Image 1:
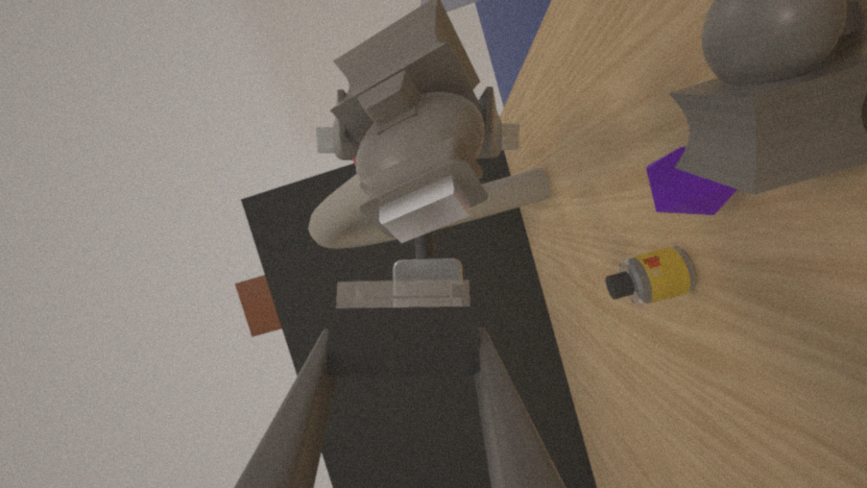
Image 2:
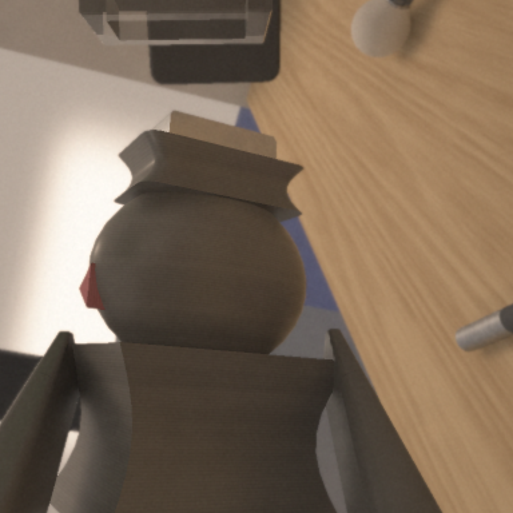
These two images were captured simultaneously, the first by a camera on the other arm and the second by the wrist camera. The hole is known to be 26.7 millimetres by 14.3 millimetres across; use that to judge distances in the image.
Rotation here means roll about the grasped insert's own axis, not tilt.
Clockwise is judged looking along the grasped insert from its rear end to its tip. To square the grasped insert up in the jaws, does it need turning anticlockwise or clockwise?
Anticlockwise

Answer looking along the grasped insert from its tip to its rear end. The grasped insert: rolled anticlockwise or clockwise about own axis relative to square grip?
Anticlockwise

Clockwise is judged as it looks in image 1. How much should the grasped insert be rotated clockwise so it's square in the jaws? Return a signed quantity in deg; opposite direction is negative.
28

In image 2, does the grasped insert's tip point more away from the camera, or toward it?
Away

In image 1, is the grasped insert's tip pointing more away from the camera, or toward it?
Toward
